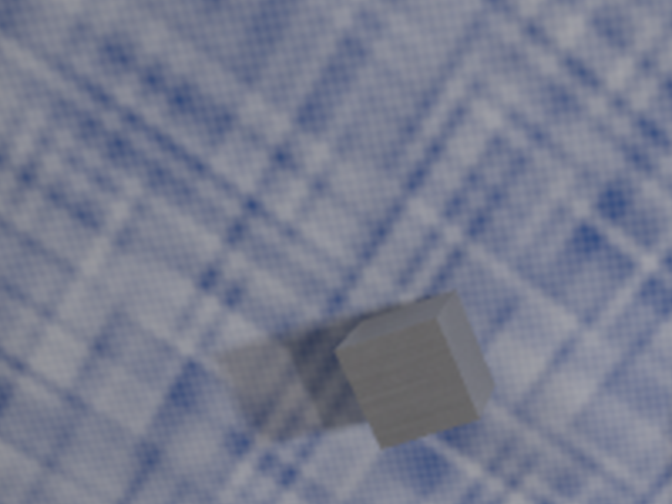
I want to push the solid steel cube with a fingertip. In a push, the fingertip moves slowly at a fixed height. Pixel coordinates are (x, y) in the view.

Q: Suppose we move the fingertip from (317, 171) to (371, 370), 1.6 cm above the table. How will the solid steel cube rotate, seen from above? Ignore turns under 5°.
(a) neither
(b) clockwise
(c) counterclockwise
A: c
